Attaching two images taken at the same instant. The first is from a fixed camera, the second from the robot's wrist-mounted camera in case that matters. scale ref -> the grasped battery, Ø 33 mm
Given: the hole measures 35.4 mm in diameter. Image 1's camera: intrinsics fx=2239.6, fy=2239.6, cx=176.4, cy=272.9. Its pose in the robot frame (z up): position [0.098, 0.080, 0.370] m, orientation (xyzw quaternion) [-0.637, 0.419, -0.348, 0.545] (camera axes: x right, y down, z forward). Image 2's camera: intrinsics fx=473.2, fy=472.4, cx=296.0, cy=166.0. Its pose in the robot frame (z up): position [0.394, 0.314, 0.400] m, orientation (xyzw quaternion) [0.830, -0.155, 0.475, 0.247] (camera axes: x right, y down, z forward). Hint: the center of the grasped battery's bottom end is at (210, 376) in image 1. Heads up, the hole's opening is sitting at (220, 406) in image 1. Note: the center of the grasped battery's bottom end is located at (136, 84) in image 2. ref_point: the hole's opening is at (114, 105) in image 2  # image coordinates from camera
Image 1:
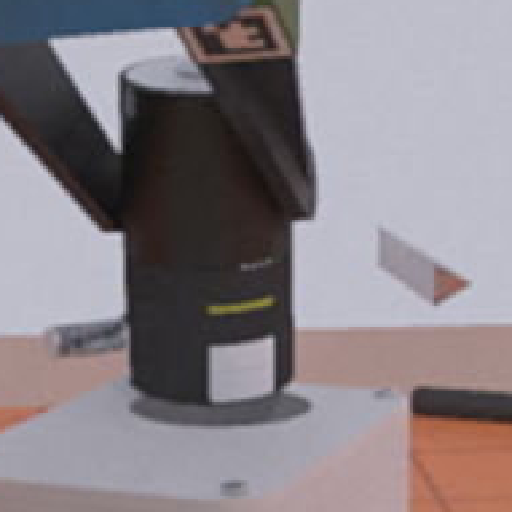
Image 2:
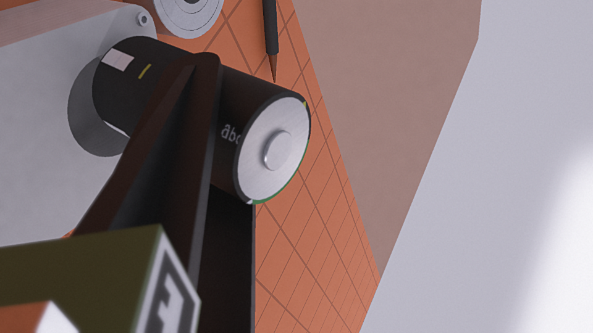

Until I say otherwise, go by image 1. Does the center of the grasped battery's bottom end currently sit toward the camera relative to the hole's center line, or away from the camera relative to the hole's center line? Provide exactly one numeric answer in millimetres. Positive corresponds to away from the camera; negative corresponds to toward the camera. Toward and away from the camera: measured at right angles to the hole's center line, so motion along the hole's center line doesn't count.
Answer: 9.1

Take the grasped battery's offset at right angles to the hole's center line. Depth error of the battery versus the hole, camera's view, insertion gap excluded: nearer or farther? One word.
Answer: farther

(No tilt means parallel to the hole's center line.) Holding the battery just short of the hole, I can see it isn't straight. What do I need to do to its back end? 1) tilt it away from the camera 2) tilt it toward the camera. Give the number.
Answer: 1
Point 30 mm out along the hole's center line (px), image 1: (218, 252)
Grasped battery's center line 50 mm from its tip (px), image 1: (206, 129)
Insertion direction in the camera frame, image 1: [0.01, 0.99, 0.16]
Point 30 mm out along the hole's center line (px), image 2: (183, 126)
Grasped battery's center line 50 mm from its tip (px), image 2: (246, 136)
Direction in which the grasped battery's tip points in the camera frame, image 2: [-0.79, -0.37, 0.49]
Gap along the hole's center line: 3.9 mm
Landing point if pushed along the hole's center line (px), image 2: (128, 82)
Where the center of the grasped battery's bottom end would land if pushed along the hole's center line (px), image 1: (210, 395)

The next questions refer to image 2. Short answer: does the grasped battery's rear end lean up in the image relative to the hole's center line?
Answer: No
